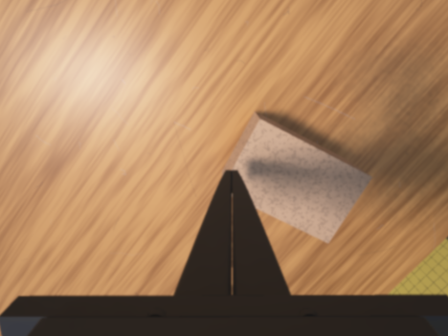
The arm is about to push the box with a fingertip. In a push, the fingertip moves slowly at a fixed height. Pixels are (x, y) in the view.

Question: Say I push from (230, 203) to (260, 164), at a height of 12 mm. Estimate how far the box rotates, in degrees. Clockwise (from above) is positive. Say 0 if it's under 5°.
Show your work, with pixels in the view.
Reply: In the view, it goes mostly up.
The center of mass is at (289, 173).
The push's line passes left of the center of mass.
Pushing up, left of the center of mass, turns it clockwise.
Answer: 23
